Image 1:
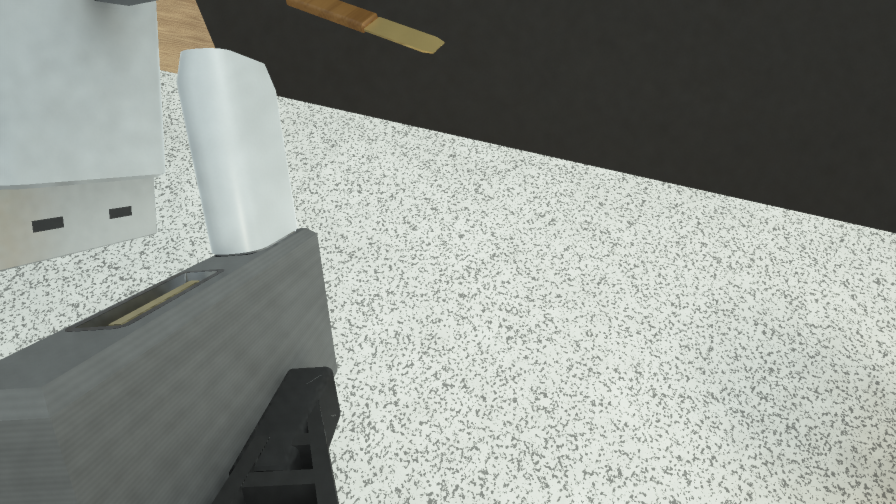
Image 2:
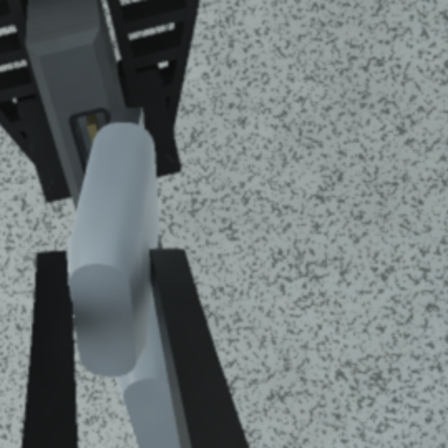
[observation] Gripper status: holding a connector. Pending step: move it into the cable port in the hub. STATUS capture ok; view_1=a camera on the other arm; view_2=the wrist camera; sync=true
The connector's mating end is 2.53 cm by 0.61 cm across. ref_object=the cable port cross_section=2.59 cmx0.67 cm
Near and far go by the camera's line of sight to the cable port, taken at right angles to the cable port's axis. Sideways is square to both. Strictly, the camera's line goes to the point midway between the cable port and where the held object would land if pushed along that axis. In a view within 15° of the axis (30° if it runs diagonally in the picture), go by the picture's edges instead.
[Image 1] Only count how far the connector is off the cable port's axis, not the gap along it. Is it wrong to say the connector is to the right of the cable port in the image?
Yes
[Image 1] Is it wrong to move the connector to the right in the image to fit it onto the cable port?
No
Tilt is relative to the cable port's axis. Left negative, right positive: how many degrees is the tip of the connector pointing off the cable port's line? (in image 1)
-8°
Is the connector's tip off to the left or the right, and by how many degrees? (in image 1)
The left, 8°
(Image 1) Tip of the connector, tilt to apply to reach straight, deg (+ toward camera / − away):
6°
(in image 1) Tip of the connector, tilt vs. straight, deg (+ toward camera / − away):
-6°
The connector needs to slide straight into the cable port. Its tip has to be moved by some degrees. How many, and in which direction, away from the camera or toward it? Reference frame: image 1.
6 degrees, toward the camera.
